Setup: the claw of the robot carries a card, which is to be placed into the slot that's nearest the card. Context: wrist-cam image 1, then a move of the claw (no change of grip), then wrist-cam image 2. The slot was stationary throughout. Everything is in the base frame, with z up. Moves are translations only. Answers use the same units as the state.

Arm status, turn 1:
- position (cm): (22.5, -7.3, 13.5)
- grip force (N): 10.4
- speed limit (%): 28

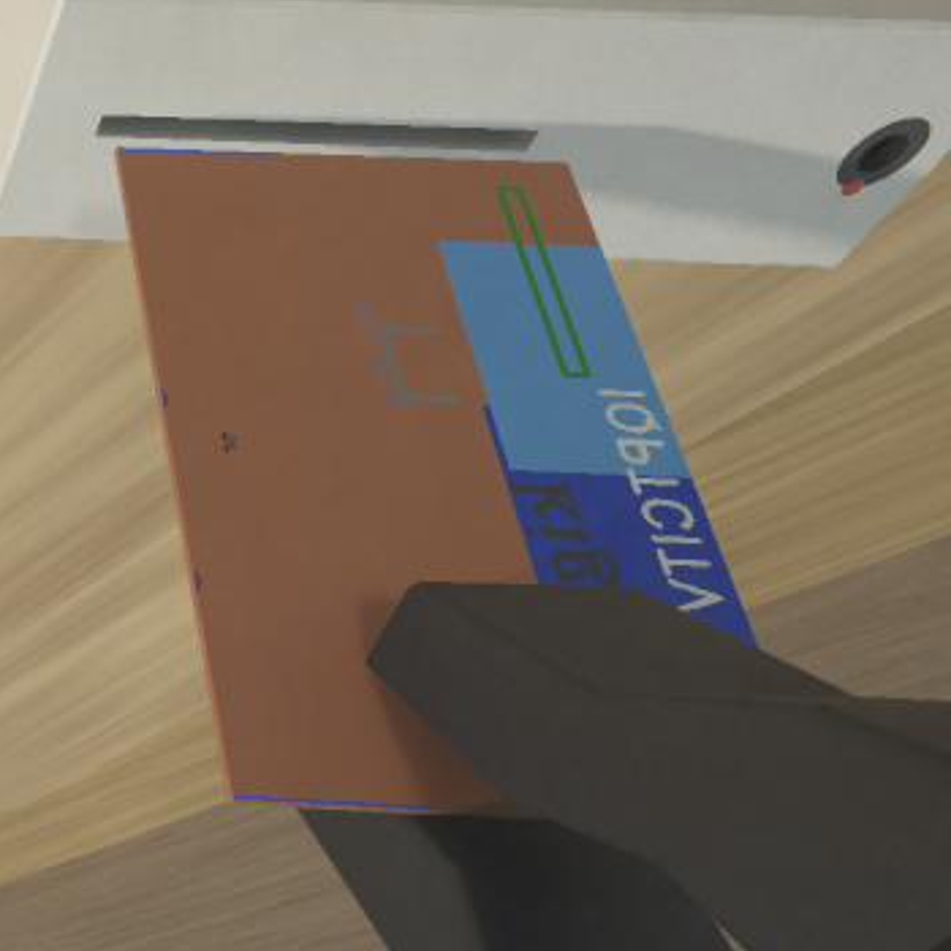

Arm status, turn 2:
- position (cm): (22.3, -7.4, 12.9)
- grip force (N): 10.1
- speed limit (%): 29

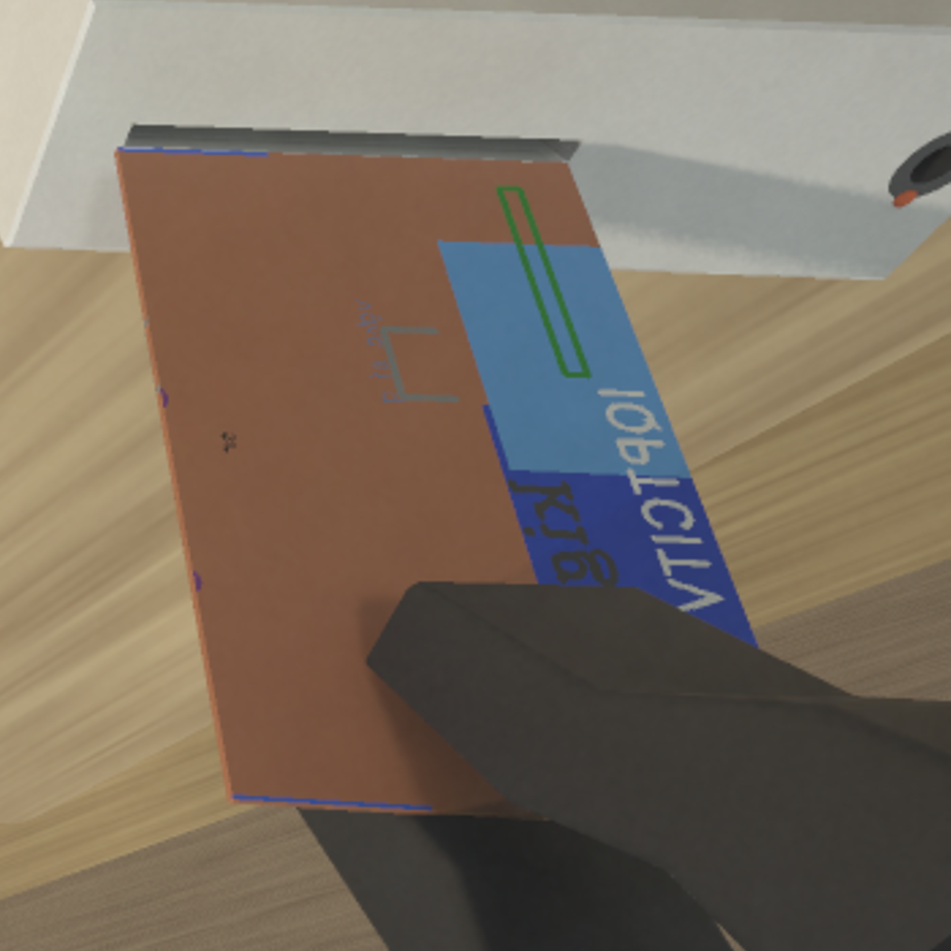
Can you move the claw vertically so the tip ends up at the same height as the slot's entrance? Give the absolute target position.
(22.3, -7.4, 12.5)
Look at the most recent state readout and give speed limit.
29%
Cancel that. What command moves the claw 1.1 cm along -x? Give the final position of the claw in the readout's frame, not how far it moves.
(21.2, -7.4, 12.9)
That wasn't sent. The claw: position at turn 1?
(22.5, -7.3, 13.5)
